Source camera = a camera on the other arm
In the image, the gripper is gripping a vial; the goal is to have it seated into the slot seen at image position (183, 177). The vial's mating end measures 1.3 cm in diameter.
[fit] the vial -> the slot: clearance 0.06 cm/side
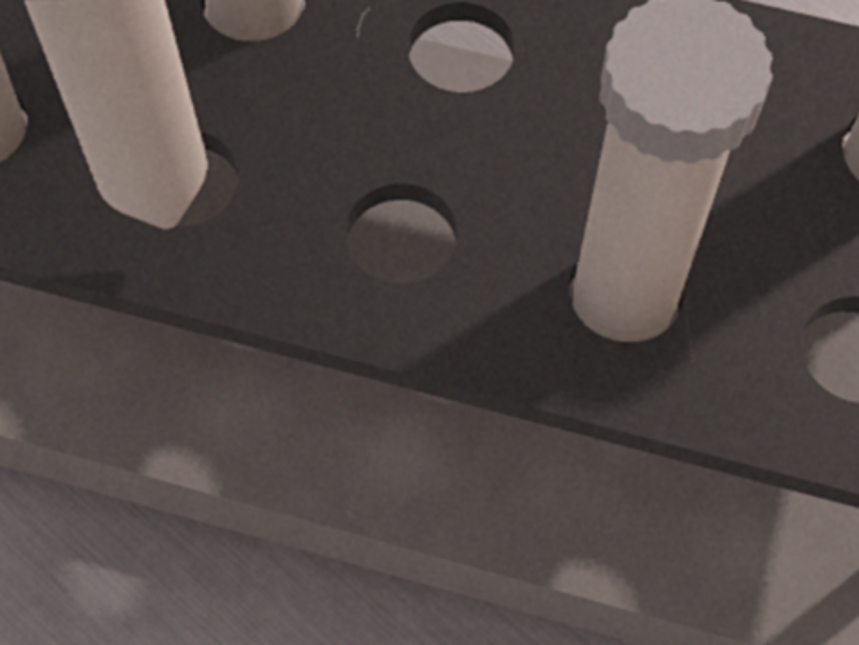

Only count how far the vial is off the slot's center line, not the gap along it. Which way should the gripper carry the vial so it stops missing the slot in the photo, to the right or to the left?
It should carry it to the right.
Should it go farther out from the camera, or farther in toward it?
Farther out from the camera, 10 mm.
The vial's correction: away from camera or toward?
Away from the camera.
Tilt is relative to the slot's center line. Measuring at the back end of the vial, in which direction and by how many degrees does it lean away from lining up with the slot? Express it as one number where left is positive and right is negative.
+2°
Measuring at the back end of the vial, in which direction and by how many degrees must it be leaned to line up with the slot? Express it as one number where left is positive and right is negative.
-2°
